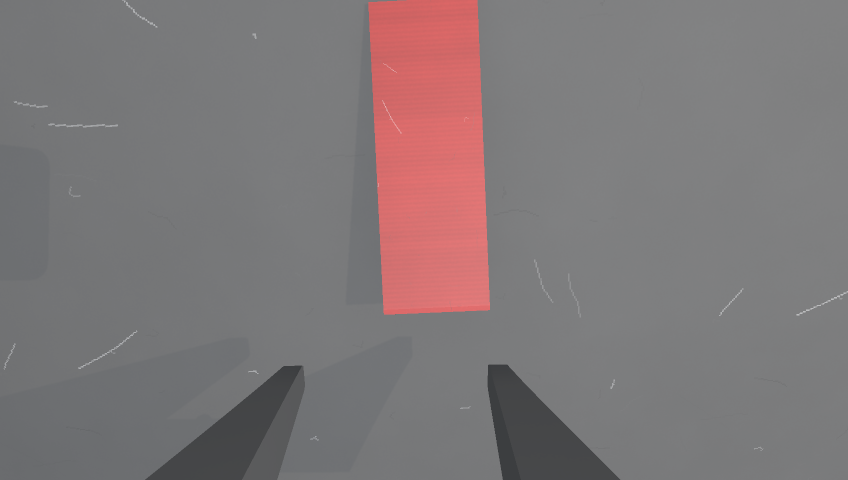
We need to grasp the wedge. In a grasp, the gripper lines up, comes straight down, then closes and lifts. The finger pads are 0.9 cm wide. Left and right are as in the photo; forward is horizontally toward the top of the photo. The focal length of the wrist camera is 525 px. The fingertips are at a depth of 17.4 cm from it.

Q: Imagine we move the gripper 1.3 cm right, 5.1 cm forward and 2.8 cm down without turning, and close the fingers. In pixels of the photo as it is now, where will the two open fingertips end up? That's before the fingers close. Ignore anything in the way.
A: (347, 206) and (519, 205)

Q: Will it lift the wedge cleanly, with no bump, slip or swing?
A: No
